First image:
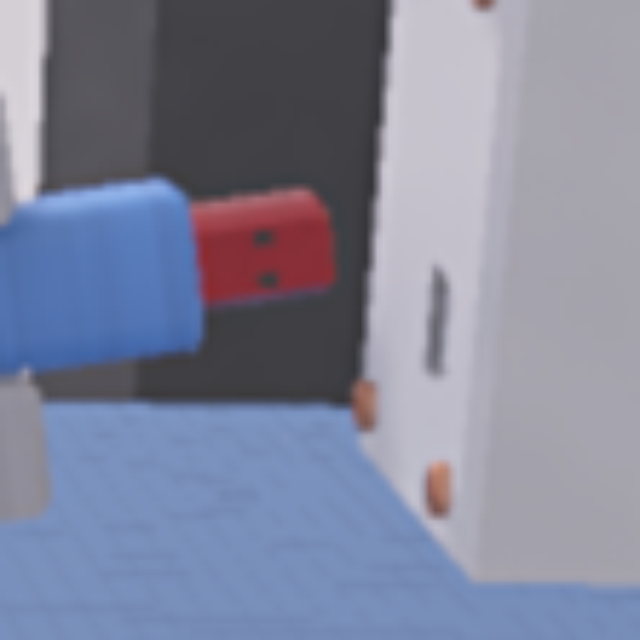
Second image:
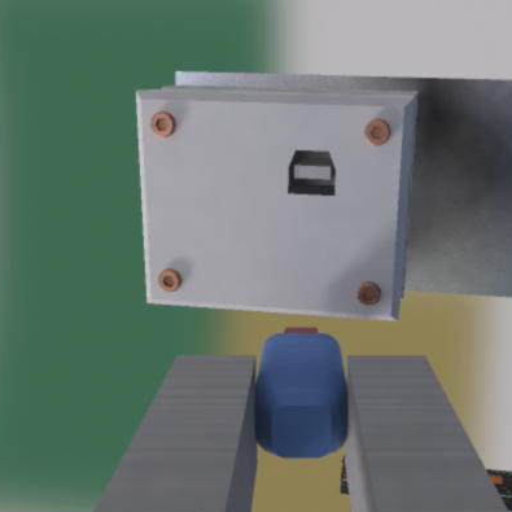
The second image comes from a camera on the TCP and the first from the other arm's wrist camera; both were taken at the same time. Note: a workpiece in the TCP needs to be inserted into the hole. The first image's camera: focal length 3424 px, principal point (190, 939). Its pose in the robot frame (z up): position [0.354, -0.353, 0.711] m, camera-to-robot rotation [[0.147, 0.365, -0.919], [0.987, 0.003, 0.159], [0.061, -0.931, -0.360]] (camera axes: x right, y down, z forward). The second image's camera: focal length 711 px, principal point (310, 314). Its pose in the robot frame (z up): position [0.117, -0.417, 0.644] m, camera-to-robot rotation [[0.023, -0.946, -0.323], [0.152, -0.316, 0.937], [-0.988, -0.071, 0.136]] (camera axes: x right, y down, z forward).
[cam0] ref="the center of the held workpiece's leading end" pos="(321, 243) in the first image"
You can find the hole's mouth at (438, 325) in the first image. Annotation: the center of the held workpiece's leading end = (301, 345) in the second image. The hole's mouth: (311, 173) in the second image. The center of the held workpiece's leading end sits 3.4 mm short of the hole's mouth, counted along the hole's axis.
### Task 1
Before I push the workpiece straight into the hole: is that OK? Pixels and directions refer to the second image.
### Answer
No. Tilt the workpiece's tail end 9 degrees left and 4 degrees down in the image, pivoting on its tip. Move the workpiece 1.4 mm right and 31.0 mm up in the image. Then guide it straight in.
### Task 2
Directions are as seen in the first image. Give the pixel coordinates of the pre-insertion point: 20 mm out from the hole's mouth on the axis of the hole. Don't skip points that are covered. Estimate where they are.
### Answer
(179, 317)
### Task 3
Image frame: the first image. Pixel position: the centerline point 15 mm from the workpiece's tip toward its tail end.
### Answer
(148, 268)
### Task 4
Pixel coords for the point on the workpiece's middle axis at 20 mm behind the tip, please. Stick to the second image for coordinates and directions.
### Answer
(301, 384)
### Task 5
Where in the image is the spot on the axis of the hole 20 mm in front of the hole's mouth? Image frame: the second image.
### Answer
(291, 190)
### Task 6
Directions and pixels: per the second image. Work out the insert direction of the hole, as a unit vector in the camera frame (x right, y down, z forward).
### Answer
[0.15, -0.32, 0.94]
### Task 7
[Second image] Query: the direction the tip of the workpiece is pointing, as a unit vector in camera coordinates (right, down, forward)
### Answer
[-0.01, -0.26, 0.97]
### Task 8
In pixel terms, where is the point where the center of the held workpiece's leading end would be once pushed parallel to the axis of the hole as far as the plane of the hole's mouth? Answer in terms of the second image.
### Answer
(304, 339)
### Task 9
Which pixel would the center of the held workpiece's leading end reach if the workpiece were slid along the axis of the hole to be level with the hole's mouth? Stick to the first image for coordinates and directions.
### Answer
(360, 244)
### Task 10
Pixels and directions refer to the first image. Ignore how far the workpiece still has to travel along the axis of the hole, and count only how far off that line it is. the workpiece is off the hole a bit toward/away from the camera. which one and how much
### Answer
away, 30.4 mm
